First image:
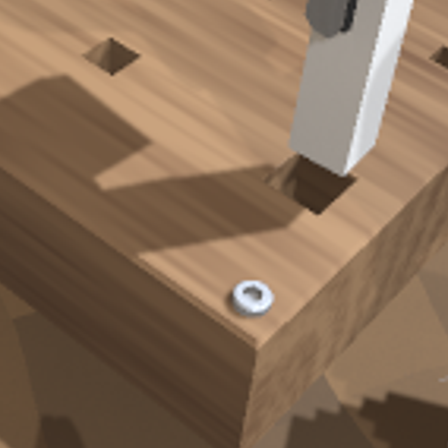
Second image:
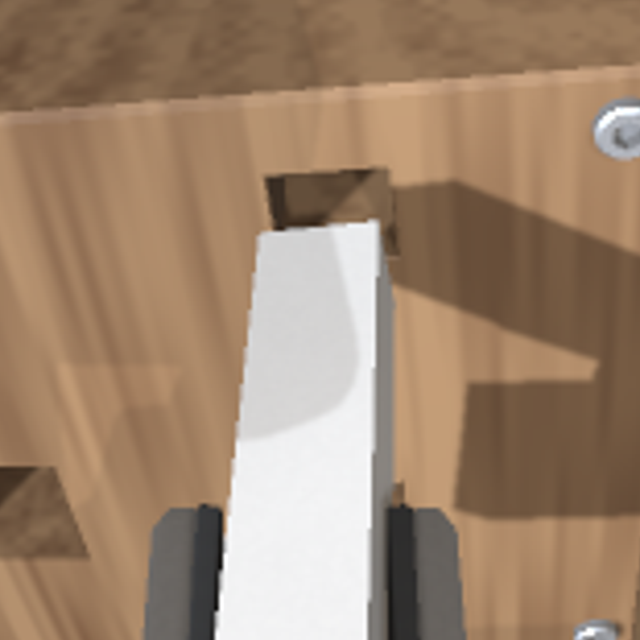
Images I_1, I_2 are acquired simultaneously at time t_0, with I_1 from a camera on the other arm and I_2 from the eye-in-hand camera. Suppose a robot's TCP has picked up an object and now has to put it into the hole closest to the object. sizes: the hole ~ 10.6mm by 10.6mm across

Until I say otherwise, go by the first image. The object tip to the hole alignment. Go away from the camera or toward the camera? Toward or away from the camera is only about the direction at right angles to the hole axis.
Away
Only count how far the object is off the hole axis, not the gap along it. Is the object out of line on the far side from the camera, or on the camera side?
On the camera side, 1 mm.
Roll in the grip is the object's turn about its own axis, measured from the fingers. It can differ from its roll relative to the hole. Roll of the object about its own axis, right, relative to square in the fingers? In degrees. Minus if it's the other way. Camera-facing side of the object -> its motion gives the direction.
11
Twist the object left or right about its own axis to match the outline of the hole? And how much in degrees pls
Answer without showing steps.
4° left
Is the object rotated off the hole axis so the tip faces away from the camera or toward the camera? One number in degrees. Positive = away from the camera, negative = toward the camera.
-2
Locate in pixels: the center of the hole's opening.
[310, 179]
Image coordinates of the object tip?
[331, 145]
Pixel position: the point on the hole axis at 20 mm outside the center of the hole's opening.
[330, 82]
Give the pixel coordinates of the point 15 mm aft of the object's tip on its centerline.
[349, 67]
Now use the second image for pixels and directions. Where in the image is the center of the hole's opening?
[333, 218]
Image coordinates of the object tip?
[328, 269]
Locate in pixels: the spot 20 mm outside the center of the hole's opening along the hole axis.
[331, 390]
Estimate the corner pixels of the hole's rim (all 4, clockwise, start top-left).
[265, 177], [388, 168], [397, 258], [281, 265]
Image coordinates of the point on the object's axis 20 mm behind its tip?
[317, 461]
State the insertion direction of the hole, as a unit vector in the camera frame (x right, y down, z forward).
[0.02, -0.60, 0.80]
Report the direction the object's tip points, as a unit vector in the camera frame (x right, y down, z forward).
[0.05, -0.61, 0.79]
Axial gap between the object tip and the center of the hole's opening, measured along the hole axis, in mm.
9 mm
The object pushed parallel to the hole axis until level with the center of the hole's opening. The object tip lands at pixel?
[329, 198]
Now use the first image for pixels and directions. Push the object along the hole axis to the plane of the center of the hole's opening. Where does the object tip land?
[322, 186]
